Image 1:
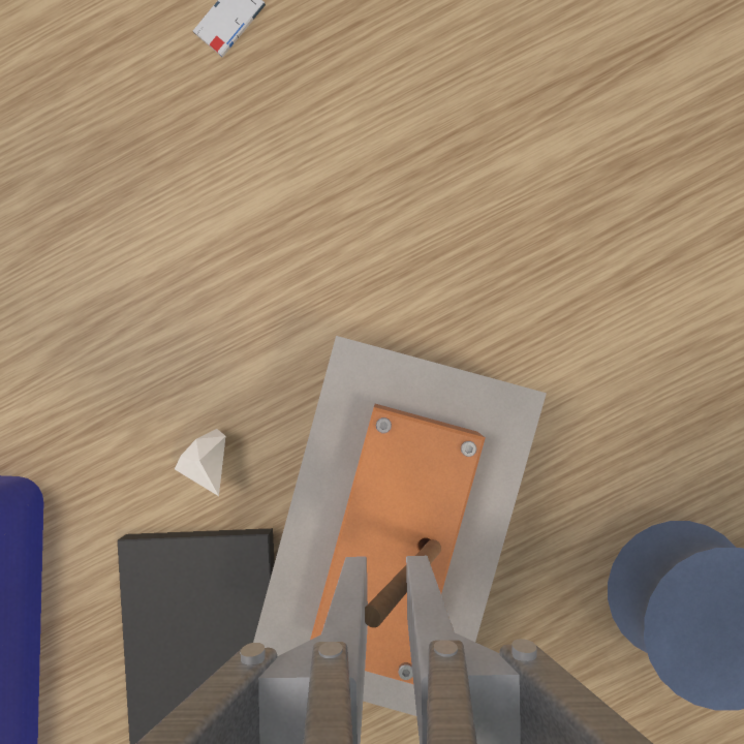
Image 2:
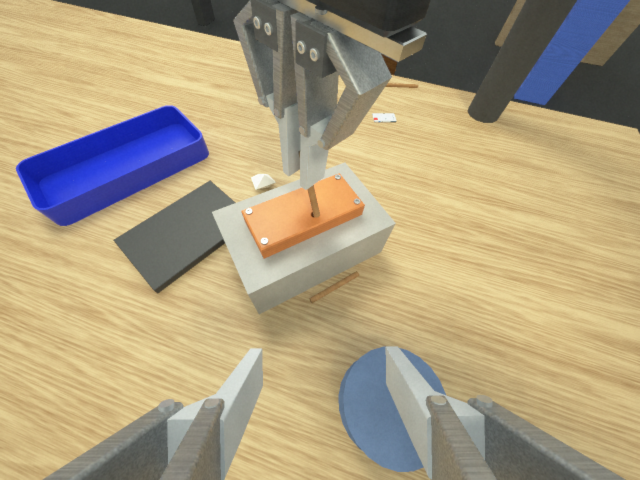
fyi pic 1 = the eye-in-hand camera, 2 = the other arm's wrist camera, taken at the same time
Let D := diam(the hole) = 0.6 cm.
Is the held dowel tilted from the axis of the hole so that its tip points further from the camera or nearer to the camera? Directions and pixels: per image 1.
Further
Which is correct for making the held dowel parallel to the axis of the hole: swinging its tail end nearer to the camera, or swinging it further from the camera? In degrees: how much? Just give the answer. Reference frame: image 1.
Further, 9 degrees
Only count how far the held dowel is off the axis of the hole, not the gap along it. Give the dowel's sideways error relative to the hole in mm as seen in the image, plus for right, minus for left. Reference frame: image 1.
+3.1 mm
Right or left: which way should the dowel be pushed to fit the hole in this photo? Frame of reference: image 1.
It should be pushed to the left.
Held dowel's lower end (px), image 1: (434, 547)
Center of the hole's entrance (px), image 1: (425, 546)
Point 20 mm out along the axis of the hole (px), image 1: (430, 570)
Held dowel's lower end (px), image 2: (317, 215)
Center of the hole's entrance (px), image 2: (314, 214)
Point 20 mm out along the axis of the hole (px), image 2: (315, 199)
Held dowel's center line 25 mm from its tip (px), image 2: (311, 190)
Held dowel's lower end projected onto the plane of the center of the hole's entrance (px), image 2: (317, 216)
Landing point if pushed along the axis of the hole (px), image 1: (434, 545)
